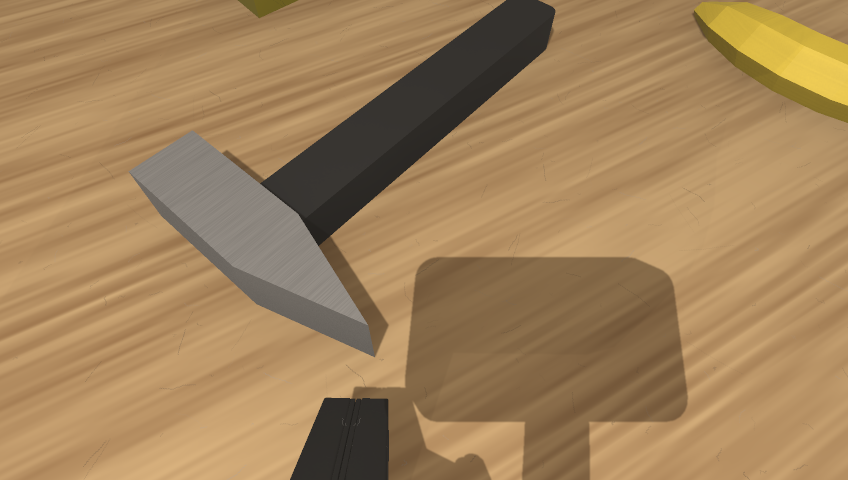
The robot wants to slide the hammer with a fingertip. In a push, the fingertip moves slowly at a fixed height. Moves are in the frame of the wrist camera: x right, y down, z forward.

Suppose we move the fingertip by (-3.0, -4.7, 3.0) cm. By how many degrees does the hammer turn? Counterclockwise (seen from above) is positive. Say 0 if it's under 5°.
19
